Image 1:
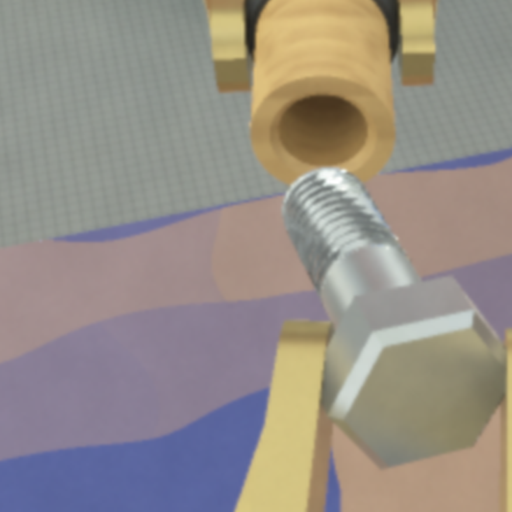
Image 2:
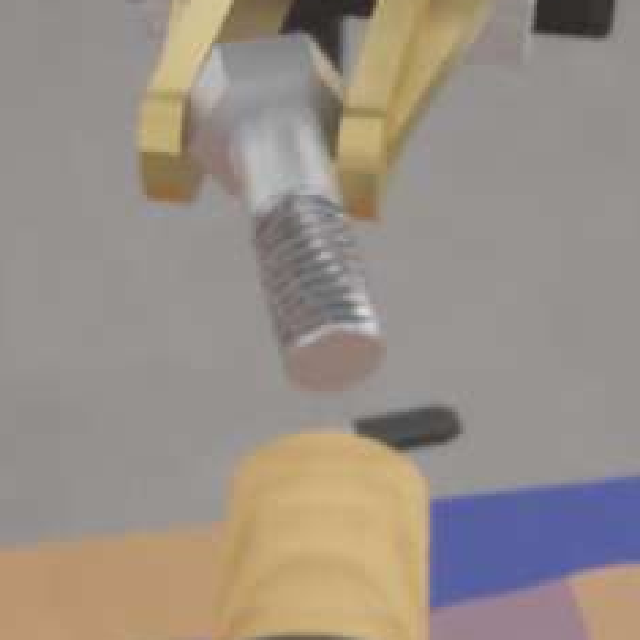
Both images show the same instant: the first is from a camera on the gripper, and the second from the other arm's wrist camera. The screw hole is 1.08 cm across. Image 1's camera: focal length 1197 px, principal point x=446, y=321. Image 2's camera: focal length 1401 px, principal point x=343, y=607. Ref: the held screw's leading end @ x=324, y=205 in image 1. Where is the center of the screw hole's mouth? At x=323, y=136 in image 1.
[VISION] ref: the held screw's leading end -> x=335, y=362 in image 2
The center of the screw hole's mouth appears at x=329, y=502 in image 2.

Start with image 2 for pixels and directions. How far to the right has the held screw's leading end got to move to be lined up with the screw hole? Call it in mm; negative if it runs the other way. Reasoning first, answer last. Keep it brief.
Tip at x=335, y=362, screw hole at x=329, y=502
Gap along the axis ≈ 15.4 mm
Pushed straight in, it lands at x=327, y=484
Its miss has a component of 3.0 px to the left
Scale that way ≈ 11.48 px/mm
Offset = 3.0 / 11.48 = 0.3 mm
Final answer: 0.3
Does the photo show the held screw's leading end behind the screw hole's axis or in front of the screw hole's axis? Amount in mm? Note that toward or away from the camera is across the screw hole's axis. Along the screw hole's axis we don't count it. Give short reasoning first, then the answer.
Image 2: tip at x=335, y=362, screw hole at x=329, y=502
Image 1: tip at x=324, y=205, screw hole at x=323, y=136
Let g be the gap along the axis, d the offset away from image 2's camera, and s the offset to the right in image 2
s ≈ -0.3 mm
In image 2 it looks 13.0 mm out along the axis: 0.75 g - 0.66 d = 13.0
In image 1 it looks 7.5 mm out along the axis: 0.6 g + 0.8 d + 0.07 s = 7.5
Solving: g = 15.4 mm, d = -2.2 mm
Final answer: 2.2 mm in front
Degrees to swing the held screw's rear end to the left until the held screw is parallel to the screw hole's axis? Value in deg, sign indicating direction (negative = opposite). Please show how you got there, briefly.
Tip at x=335, y=362
30 mm back along its center line: x=272, y=132
If it were straight, that would be at x=349, y=169
The difference has a component of 77.7 px to the left
At about 9.58 px/mm, that's 77.7 / 9.58 = 8.1 mm
Its rear end leans asin(8.1 / 30) = 16° that way, so its tip points to the right
Final answer: -16
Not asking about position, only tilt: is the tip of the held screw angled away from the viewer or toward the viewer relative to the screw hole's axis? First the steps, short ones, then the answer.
Tip at x=335, y=362
30 mm back along its center line: x=272, y=132
If it were straight, that would be at x=349, y=169
The difference has a component of 40.1 px toward the viewer
At about 8.25 px/mm, that's 40.1 / 8.25 = 4.9 mm
Its rear end leans asin(4.9 / 30) = 9° that way, so its tip points away from the viewer
Final answer: Away
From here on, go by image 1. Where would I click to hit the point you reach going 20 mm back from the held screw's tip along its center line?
x=377, y=302
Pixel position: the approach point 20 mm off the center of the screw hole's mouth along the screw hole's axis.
x=323, y=248
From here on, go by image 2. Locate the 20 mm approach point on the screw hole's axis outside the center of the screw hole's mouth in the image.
x=339, y=347
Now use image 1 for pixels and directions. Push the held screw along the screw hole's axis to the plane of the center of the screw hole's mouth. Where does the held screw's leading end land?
x=323, y=121
